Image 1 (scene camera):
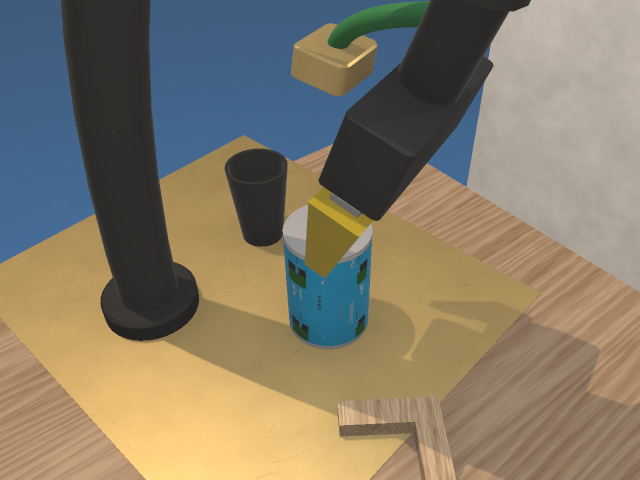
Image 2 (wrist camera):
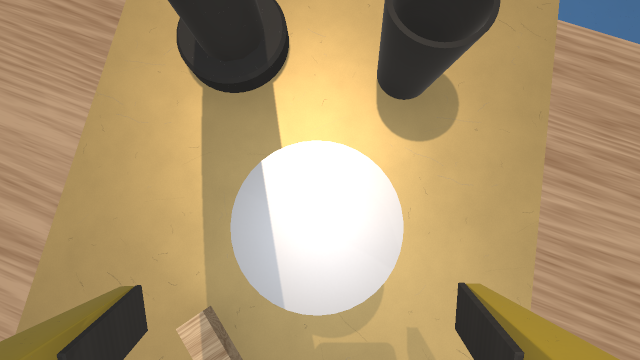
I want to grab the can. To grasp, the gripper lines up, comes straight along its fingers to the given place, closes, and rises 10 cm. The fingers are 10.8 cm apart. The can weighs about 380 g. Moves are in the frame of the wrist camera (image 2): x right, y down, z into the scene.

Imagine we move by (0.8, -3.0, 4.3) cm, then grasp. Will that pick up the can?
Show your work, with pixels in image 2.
Open fingertips: (211, 210) and (433, 208)
Their height above the table: 9.3 cm
Way in: clear.
The fingers overlap it by 2.1 cm from their tips.
Width at the pads: 7.3 cm
Once gripped, the pads press on it head-on.
Weight: about 380 g
Center of mass: (319, 225)
The pads can hold that.
Answer: Yes.
